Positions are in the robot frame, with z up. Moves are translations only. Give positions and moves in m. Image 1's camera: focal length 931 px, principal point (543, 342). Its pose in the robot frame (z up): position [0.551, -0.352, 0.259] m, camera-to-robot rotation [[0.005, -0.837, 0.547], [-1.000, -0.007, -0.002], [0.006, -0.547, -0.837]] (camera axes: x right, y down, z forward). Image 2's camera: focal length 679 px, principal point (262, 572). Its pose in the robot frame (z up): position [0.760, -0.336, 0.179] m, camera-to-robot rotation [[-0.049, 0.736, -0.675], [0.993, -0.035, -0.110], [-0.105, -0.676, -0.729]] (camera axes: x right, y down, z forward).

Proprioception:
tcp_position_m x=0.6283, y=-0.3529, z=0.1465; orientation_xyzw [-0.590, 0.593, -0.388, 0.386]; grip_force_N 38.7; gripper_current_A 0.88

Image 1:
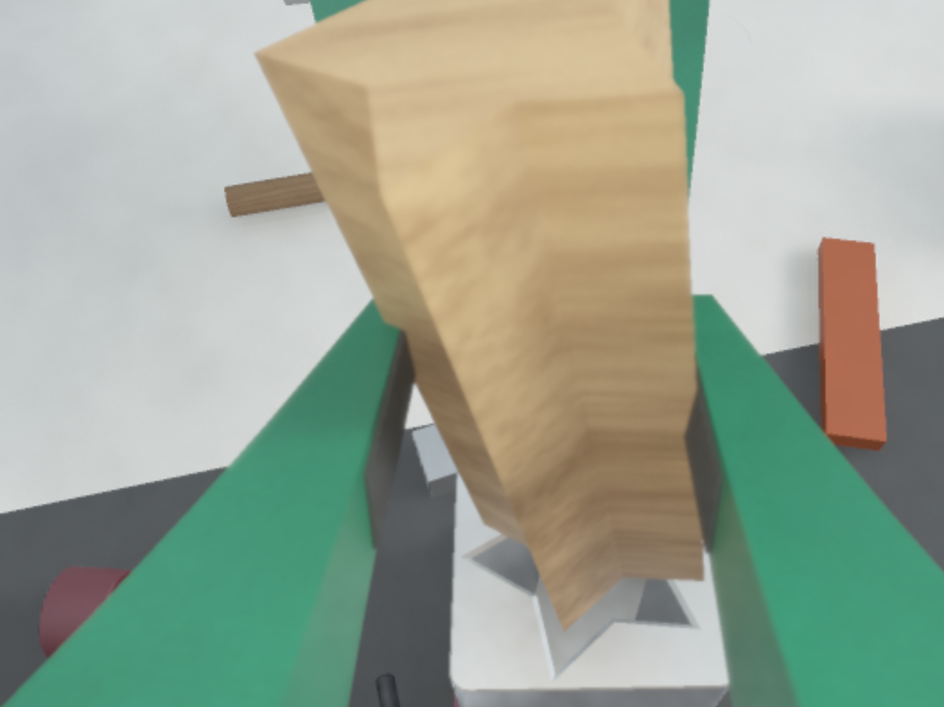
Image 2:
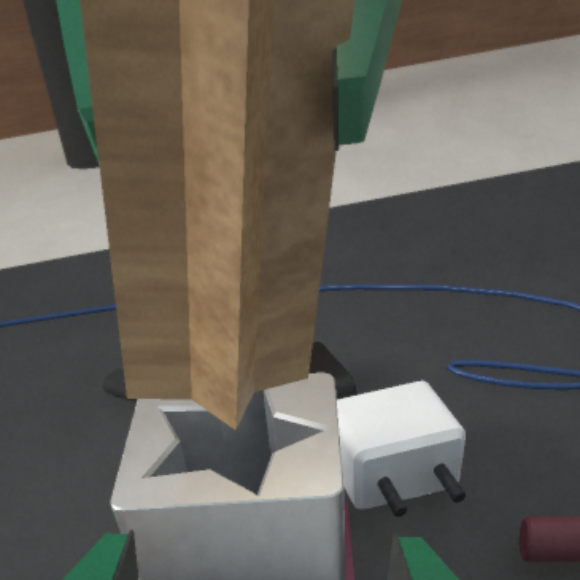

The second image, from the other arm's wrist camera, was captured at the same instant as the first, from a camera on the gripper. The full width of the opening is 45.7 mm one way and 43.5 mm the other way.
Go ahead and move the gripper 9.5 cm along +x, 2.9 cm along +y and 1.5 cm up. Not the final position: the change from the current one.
x=0.0950, y=0.0290, z=0.0150

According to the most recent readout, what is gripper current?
0.88 A
